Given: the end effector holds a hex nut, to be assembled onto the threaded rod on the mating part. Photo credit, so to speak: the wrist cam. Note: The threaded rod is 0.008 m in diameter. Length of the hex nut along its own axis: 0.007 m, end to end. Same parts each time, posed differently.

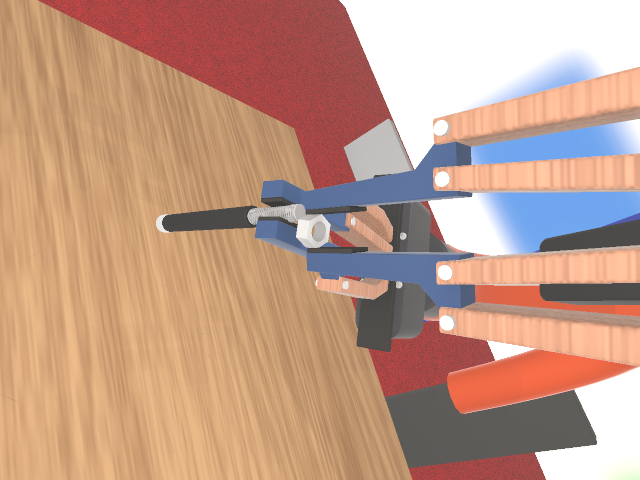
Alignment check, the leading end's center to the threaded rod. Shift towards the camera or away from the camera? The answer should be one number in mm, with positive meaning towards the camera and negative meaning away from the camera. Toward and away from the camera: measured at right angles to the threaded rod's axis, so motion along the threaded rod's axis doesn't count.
1.7
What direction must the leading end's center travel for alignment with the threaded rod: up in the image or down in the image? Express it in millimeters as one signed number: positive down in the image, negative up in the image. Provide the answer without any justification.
-7.4
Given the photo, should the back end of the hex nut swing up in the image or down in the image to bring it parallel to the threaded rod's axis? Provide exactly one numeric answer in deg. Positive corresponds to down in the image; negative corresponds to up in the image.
-7.2
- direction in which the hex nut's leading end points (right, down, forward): [-0.72, -0.12, 0.69]
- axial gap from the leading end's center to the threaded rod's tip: 1.9 mm

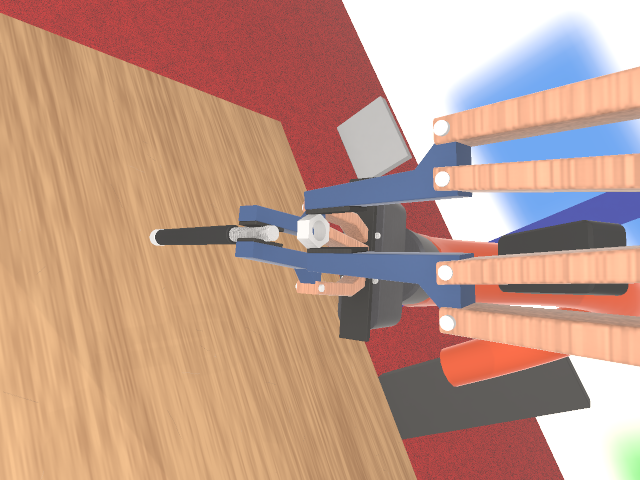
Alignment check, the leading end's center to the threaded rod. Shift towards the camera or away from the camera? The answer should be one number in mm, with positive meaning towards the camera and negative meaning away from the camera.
-6.3
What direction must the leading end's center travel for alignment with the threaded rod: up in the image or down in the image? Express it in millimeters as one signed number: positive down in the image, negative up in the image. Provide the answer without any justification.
0.2
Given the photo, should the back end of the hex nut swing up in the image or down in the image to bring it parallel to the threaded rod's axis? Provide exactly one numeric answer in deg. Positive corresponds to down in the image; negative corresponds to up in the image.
0.9
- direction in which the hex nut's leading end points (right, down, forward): [-0.76, 0.03, 0.65]
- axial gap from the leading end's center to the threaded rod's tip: 28.1 mm

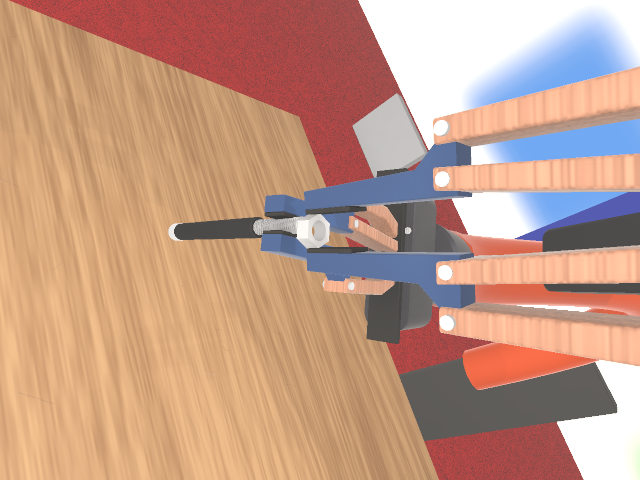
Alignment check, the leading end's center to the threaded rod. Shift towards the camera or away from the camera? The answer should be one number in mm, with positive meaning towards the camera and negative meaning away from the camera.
-3.7
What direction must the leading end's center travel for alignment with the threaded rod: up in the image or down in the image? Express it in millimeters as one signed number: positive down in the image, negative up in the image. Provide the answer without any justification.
-2.8
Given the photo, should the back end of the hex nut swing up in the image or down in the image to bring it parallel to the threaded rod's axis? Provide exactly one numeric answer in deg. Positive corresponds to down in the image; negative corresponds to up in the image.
0.0
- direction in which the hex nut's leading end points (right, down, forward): [-0.73, 0.01, 0.68]
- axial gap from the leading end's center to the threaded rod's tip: 6.5 mm

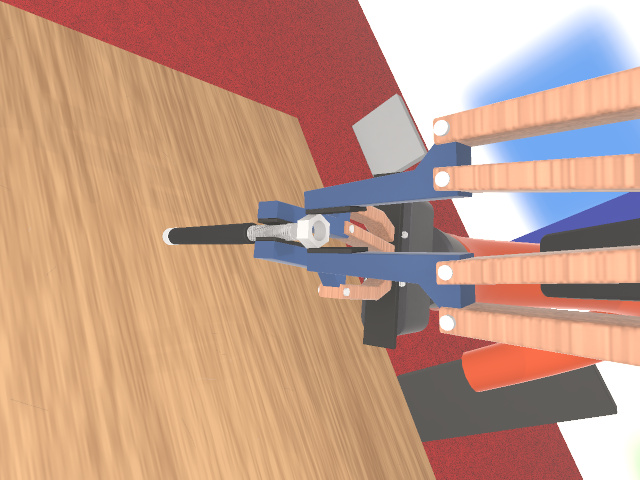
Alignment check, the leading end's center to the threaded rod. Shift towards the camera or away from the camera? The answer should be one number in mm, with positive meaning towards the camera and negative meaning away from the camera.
0.0
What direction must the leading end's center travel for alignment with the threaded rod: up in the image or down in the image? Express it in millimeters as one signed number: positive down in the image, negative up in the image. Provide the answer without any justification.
0.0
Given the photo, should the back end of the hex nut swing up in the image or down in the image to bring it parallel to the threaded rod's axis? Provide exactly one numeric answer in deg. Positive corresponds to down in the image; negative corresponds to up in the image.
0.0
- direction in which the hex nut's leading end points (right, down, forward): [-0.73, 0.01, 0.68]
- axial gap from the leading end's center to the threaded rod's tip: 7.0 mm

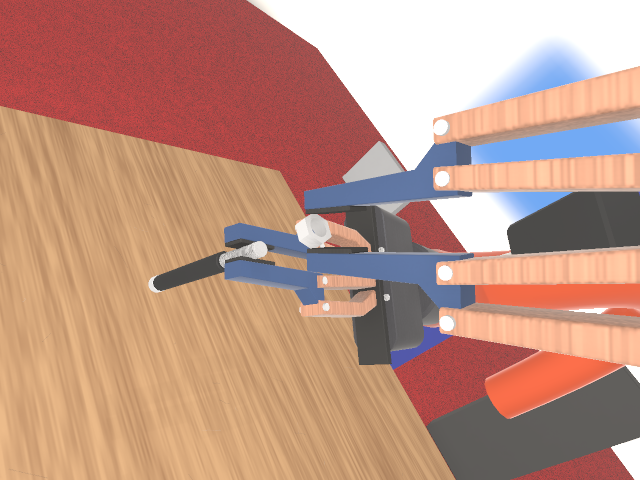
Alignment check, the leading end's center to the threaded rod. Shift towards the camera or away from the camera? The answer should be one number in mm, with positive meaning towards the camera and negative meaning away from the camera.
4.6
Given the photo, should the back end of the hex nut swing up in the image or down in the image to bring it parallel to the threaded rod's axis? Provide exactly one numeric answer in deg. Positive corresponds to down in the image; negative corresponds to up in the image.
12.6
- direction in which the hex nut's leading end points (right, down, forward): [-0.64, 0.43, 0.64]
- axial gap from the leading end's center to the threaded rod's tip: 27.6 mm

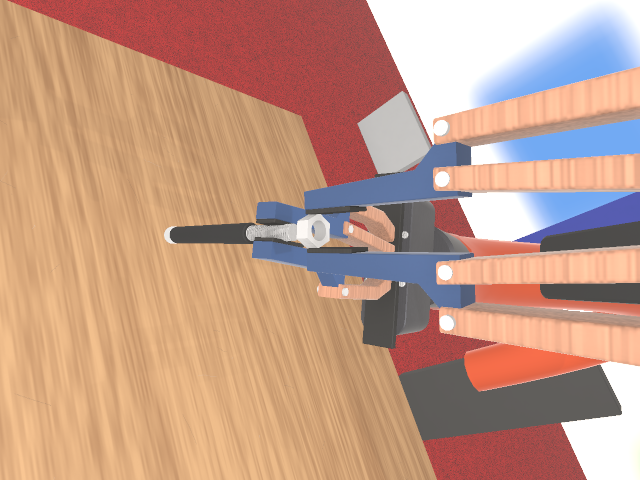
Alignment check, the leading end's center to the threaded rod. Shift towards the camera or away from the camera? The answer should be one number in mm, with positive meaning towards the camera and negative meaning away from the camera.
0.0
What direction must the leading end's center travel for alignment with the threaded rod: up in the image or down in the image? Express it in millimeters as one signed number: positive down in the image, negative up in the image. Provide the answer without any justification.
0.2
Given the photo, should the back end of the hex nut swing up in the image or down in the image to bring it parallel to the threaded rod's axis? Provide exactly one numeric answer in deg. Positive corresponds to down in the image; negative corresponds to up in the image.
2.1
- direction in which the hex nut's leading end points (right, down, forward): [-0.71, 0.04, 0.71]
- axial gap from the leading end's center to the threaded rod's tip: 8.6 mm

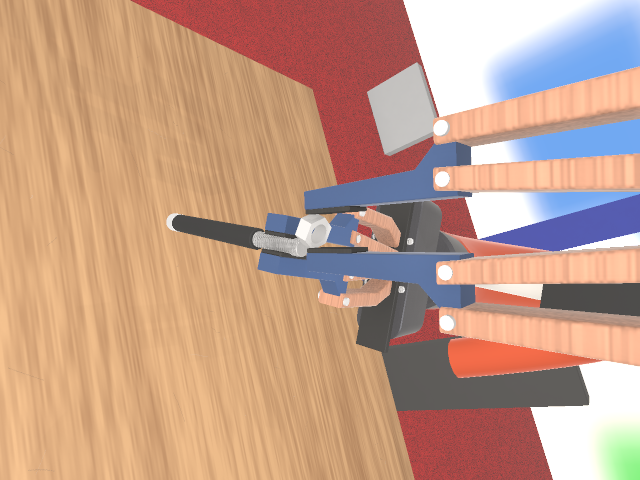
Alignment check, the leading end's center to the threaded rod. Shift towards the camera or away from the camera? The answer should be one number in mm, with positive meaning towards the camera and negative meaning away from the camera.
-1.2
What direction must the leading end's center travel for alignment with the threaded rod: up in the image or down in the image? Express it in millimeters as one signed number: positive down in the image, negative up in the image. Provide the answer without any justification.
9.0
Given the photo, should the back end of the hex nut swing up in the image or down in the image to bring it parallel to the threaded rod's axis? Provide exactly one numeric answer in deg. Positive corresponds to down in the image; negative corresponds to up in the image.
-15.6
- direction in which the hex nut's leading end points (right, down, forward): [-0.67, -0.39, 0.63]
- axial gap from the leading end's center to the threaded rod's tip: 2.1 mm
